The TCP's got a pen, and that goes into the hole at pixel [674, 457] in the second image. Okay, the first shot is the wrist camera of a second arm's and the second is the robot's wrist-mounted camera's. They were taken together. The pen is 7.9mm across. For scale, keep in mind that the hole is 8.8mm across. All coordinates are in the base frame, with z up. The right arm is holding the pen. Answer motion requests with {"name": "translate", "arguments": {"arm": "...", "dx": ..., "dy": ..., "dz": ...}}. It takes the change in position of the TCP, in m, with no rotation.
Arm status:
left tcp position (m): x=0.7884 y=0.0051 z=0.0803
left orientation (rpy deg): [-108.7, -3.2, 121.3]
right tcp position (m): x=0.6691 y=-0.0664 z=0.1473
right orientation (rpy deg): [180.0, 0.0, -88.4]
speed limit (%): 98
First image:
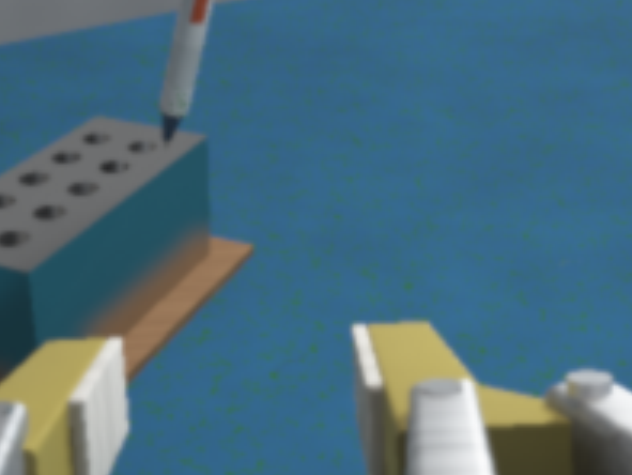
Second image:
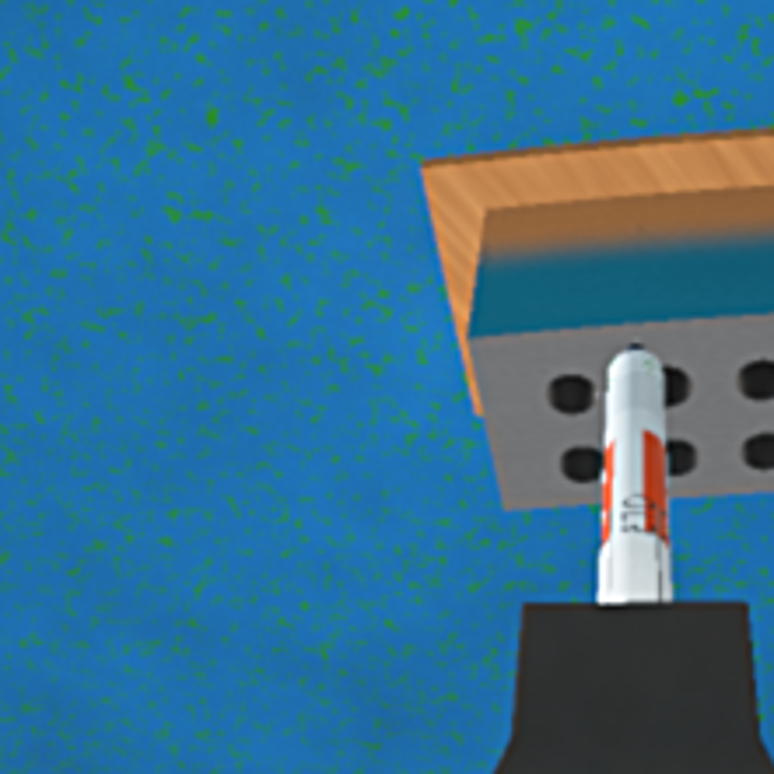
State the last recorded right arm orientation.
[180.0, 0.0, -88.4]
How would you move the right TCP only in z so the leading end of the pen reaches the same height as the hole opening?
{"name": "translate", "arguments": {"arm": "right", "dx": 0.0000, "dy": 0.0000, "dz": -0.0065}}
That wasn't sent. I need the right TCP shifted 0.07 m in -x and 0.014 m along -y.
{"name": "translate", "arguments": {"arm": "right", "dx": -0.0700, "dy": -0.0140, "dz": 0.0000}}
